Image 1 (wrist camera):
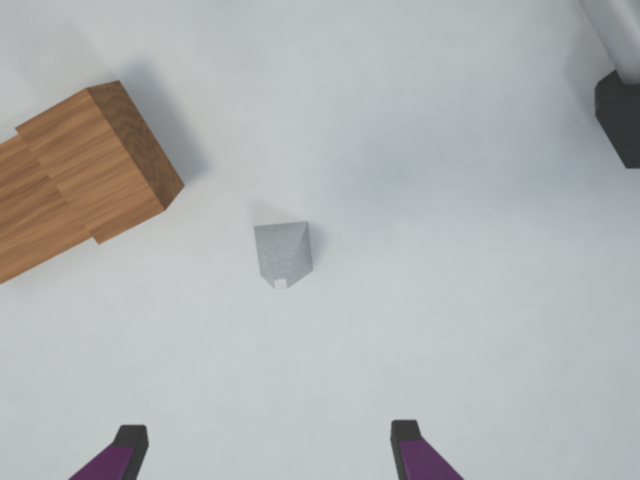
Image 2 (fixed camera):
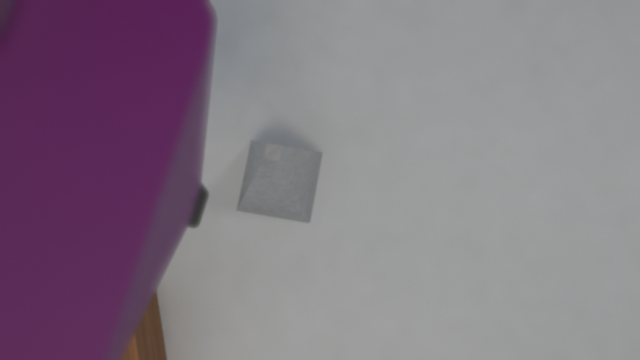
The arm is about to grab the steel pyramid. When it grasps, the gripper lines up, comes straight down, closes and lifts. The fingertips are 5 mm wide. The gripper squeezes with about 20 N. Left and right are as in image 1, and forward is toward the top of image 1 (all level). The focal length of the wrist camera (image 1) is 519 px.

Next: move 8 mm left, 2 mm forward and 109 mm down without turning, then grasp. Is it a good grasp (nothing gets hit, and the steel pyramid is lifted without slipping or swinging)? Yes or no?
Yes

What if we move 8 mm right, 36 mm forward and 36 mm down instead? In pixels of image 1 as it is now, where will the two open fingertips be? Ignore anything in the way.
(190, 263) and (401, 261)

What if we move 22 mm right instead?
(228, 433) and (468, 428)

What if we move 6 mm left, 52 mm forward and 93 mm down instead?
(180, 172) and (346, 171)
